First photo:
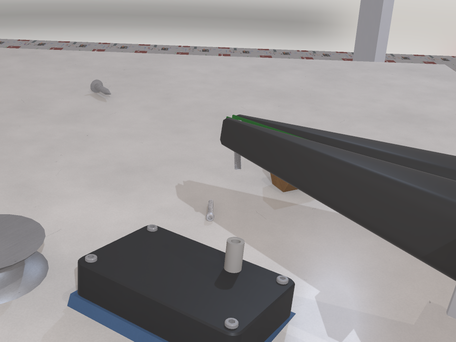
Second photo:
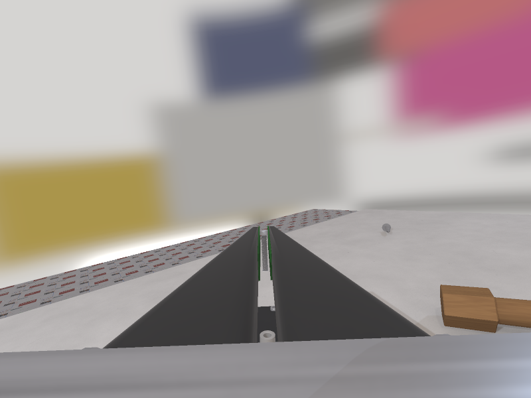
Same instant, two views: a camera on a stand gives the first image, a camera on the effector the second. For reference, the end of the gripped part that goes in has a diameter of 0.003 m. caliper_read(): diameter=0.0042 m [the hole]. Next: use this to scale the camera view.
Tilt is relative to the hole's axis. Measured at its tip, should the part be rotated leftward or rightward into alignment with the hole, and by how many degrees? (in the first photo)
Leftward, 7.4°
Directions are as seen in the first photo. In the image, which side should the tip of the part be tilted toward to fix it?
Left
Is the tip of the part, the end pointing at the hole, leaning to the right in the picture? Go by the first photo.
Yes
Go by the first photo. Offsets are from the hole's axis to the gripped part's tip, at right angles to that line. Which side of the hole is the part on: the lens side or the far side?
the far side
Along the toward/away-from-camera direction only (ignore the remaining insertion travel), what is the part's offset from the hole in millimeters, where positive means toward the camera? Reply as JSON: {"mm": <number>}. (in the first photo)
{"mm": -1.6}
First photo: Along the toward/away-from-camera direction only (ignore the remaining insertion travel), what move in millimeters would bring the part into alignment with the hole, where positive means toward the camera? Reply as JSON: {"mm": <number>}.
{"mm": 1.6}
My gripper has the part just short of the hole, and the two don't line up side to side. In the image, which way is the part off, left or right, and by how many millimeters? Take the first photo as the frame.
Left, 2.5 mm
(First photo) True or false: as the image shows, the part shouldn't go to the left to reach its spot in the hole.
True
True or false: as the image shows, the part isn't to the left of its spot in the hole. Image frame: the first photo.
False
